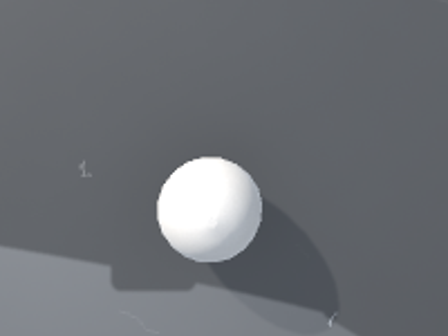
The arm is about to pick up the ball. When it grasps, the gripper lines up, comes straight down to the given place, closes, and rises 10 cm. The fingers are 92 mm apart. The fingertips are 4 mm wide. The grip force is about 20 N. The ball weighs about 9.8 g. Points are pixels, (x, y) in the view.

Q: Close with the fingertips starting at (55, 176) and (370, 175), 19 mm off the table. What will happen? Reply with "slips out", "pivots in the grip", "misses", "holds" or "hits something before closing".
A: slips out
